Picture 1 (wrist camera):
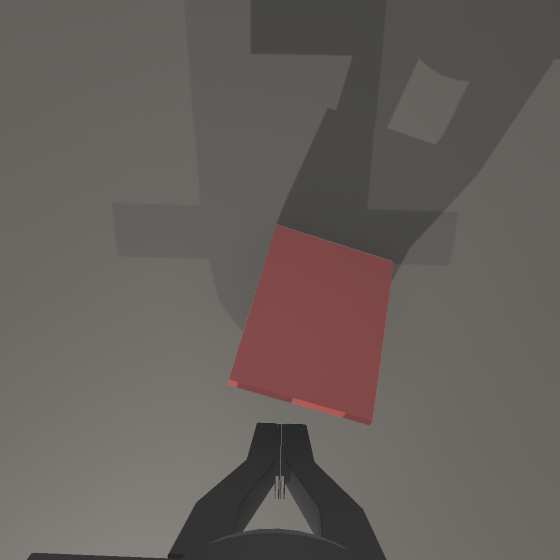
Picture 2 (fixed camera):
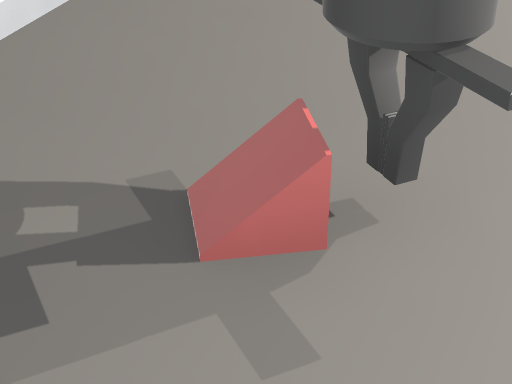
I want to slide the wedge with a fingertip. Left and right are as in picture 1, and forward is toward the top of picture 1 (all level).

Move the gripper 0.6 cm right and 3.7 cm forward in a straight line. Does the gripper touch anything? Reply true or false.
true
